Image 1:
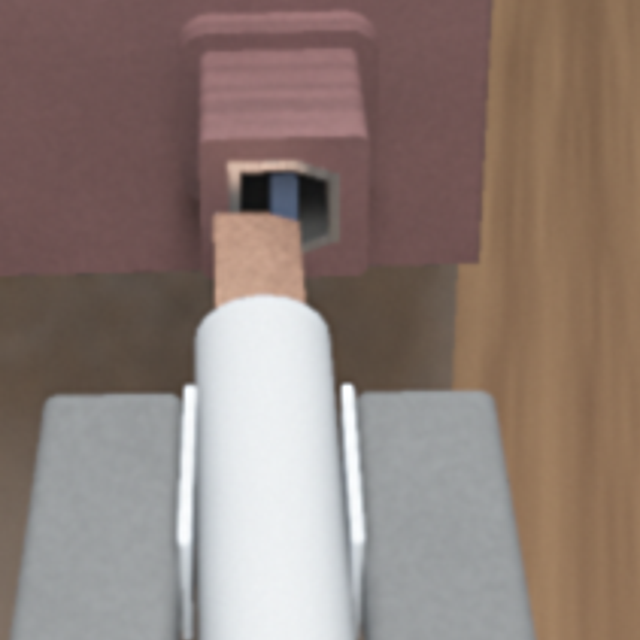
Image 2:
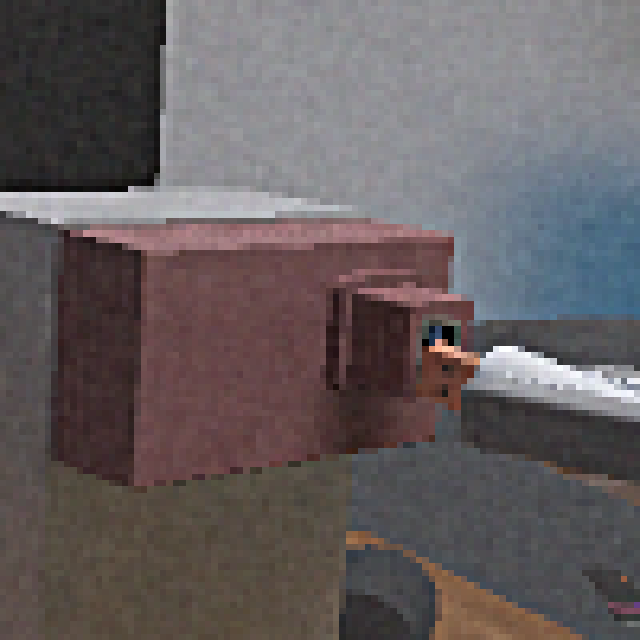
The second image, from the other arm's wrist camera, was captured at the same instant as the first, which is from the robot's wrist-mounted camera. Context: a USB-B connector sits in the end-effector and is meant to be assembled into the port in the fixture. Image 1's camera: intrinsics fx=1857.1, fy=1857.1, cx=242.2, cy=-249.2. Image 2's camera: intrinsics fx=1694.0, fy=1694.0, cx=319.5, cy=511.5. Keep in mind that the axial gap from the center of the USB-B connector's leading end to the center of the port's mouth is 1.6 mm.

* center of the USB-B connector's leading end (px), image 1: [256, 244]
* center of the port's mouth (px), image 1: [284, 208]
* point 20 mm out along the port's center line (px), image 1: [295, 377]
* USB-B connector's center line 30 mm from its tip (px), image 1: [271, 551]
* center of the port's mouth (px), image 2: [439, 348]
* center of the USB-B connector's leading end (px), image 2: [434, 367]
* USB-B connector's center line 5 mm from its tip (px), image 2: [457, 376]
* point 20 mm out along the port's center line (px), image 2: [536, 373]
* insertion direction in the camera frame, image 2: [-0.69, -0.25, 0.68]
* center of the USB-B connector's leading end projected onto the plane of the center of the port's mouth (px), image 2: [427, 365]
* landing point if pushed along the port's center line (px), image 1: [256, 232]
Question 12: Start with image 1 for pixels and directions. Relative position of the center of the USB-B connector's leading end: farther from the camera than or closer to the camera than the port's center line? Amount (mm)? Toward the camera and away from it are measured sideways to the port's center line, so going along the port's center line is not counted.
farther, 2 mm
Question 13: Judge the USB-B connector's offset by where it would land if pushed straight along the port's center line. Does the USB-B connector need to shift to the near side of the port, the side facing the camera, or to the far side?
near
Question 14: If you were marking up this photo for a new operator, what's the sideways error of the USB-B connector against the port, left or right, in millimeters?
Left, 3 mm
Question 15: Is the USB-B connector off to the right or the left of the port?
It's off to the left.
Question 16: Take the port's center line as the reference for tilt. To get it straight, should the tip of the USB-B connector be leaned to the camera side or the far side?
Lean it 6° to the far side.
